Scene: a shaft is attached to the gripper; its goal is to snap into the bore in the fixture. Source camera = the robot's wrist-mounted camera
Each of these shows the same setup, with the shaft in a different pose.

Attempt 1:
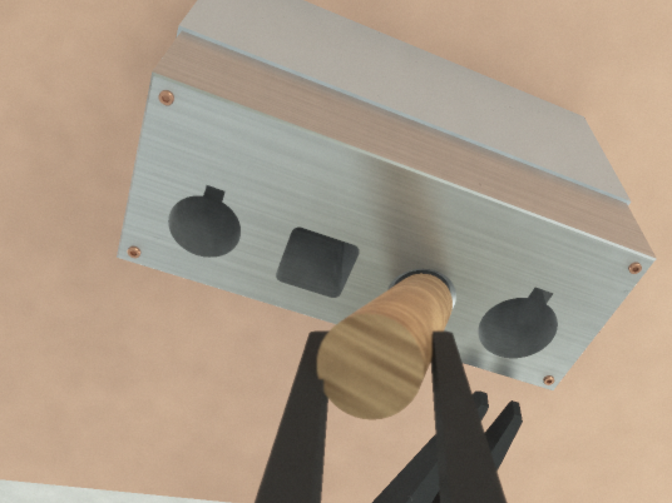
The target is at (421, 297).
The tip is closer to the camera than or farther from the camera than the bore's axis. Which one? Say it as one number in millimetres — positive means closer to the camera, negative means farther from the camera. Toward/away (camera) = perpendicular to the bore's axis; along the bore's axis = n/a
3
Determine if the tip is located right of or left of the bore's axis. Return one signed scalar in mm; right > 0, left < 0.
0
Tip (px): (422, 304)
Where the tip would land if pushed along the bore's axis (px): (421, 291)
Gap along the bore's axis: 8 mm

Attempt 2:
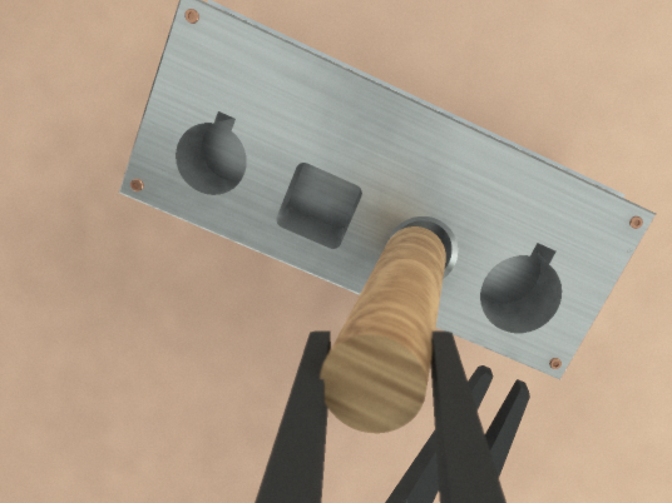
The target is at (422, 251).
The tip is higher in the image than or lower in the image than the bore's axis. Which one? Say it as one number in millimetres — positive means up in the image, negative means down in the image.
0
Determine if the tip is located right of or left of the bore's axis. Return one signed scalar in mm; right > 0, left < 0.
-3
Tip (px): (414, 257)
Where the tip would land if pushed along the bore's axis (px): (413, 252)
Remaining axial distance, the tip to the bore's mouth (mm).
Can't tell exactly from nearly end-on: roughly 0 to 20 mm. A look from the side would settle it.

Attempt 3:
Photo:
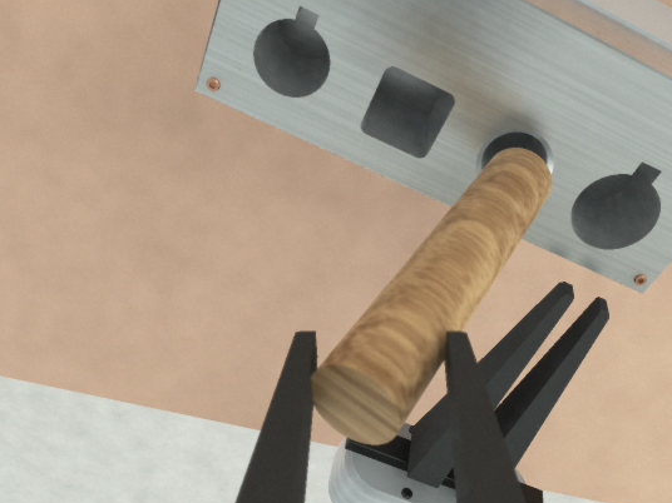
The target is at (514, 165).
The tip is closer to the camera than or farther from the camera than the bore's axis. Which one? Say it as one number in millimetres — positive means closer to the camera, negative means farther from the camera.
2
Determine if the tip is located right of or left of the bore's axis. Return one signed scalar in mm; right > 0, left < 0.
1
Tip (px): (518, 180)
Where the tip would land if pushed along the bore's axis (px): (515, 159)
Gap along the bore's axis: 14 mm

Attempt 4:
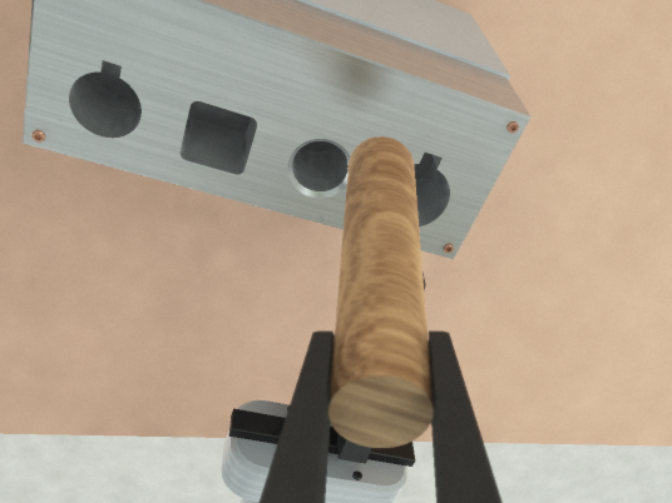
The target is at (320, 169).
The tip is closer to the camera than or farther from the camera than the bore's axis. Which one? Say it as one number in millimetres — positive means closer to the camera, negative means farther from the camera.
19
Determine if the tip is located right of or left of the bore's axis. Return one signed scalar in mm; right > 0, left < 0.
21
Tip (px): (381, 167)
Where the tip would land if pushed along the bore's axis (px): (369, 114)
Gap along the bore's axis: 40 mm

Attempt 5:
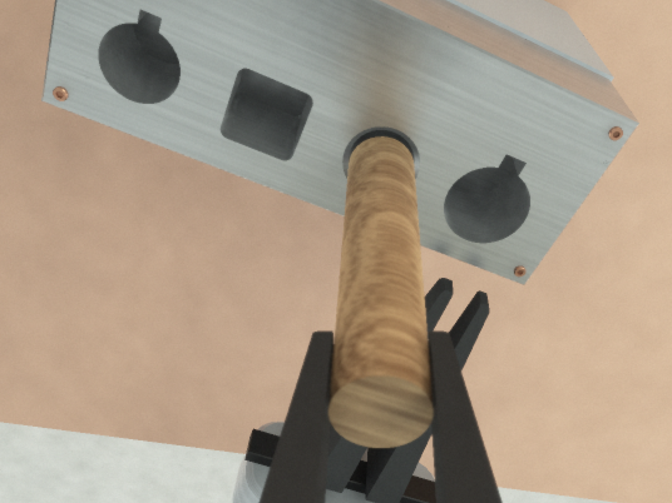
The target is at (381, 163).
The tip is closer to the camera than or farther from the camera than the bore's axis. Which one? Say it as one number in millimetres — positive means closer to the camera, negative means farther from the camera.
0
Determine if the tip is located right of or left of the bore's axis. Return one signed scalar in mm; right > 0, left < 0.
0
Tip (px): (381, 167)
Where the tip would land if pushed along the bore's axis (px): (381, 163)
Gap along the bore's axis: 3 mm

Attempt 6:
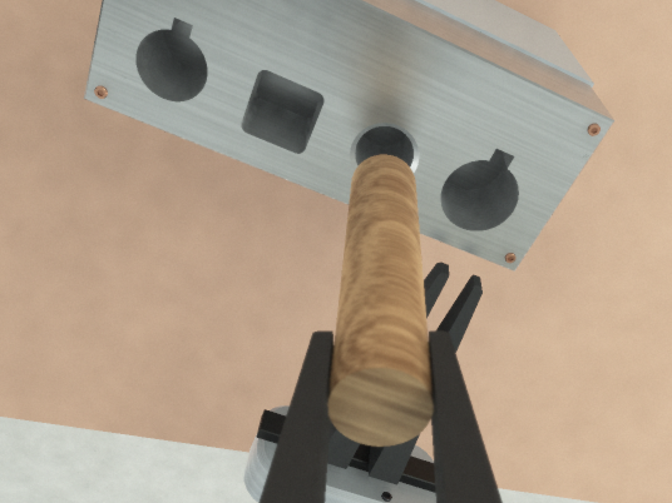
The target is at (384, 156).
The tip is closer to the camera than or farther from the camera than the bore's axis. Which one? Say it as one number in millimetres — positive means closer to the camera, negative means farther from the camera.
3
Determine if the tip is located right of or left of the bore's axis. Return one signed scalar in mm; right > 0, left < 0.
0
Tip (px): (383, 185)
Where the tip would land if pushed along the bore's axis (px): (384, 149)
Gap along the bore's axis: 29 mm

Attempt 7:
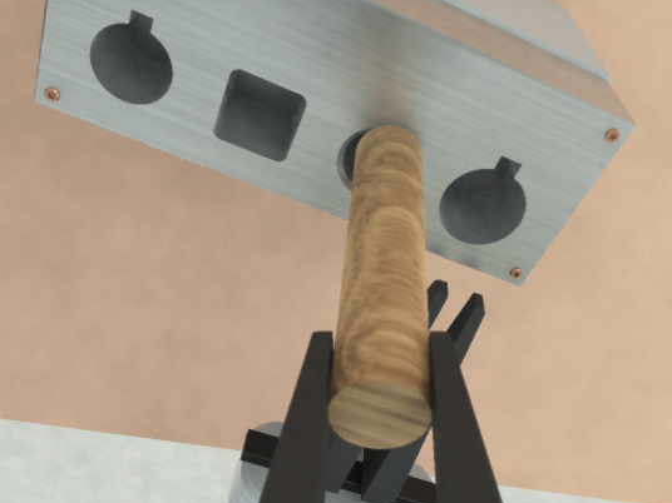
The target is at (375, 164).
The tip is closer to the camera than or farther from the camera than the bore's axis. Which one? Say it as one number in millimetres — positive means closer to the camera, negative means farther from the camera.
4
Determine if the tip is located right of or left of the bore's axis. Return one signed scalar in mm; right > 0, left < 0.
4
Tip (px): (388, 156)
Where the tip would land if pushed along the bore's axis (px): (388, 155)
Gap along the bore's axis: 1 mm

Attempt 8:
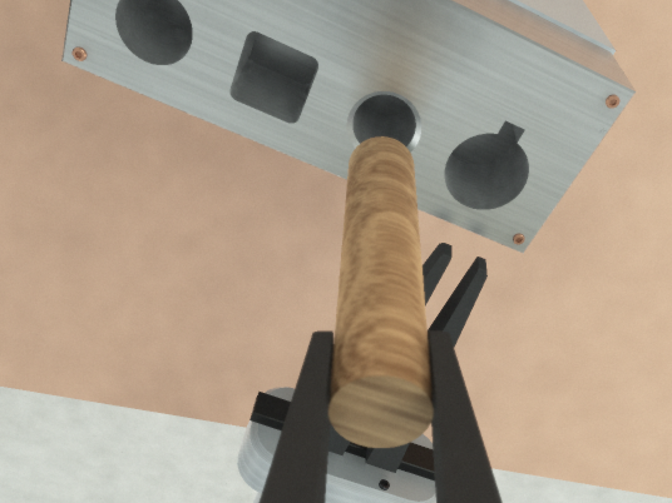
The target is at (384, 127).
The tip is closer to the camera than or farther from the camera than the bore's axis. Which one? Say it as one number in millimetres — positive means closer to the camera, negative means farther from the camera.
-6
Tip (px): (381, 167)
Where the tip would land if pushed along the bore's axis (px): (383, 143)
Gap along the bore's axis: 18 mm
